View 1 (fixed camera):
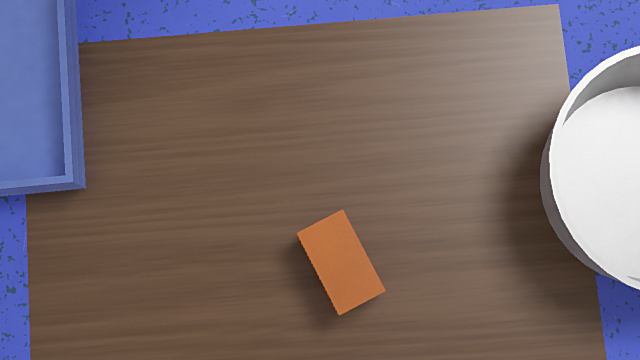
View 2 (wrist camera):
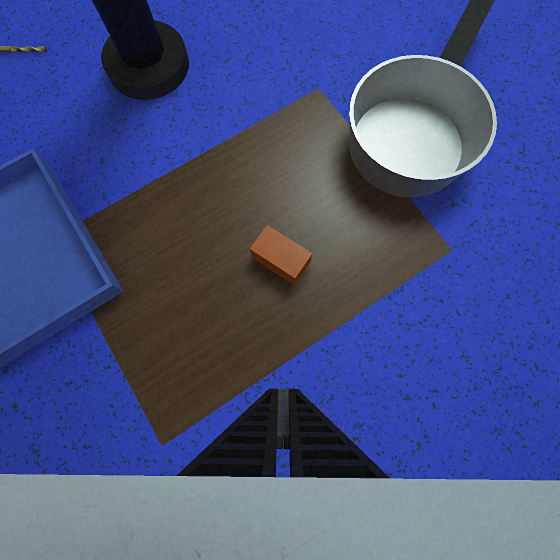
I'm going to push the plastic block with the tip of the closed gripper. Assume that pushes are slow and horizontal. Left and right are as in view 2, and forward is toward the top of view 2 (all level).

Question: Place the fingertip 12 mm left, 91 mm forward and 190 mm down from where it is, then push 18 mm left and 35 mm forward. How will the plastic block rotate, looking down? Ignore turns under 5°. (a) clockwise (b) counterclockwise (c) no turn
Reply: a
